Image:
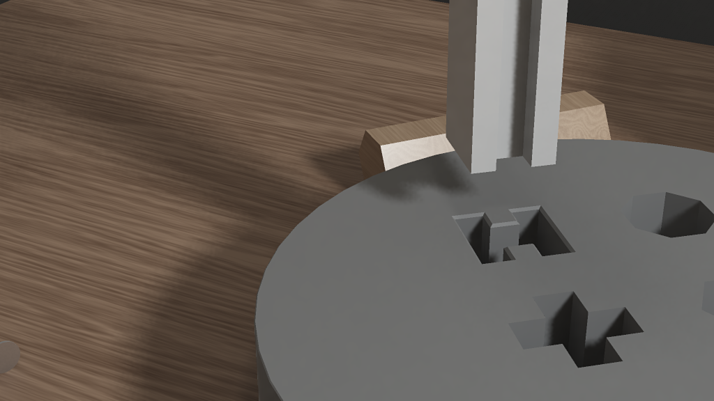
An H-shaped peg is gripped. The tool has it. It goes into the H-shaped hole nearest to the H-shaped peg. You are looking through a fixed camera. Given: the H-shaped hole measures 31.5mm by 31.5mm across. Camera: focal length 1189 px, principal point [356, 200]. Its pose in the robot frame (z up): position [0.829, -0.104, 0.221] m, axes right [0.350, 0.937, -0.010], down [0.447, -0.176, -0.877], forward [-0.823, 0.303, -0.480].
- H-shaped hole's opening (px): [512, 233]
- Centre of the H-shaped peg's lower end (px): [499, 150]
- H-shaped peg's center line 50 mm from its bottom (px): [506, 12]
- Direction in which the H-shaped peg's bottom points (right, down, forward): [0.01, 0.88, 0.47]
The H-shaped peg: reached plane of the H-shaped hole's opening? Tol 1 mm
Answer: No
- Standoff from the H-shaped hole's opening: 25.1 mm
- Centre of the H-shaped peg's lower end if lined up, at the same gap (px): [515, 169]
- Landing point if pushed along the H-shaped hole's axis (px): [495, 213]
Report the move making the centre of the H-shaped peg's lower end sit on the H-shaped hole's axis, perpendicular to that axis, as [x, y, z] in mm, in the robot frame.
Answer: [14.9, -1.3, 0.0]
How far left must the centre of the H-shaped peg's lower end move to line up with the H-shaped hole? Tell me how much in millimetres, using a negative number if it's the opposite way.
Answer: -6.0
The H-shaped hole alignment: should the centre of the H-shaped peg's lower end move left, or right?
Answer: Right
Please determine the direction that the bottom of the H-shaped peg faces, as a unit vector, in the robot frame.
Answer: [0.01, 0.00, -1.00]
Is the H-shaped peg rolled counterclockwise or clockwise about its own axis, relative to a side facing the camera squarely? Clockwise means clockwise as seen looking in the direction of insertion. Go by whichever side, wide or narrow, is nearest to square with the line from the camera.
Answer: Counterclockwise
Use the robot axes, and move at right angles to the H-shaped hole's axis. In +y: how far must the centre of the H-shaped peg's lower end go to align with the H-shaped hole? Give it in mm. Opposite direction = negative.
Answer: -1.3
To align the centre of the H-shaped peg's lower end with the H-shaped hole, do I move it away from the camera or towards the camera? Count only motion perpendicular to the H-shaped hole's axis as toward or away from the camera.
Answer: Towards
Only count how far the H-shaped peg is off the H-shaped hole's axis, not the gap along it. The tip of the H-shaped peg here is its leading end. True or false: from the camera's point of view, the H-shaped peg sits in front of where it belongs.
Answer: False
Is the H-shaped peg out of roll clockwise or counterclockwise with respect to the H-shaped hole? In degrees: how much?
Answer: 0°
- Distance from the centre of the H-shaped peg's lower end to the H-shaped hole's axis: 15.0 mm
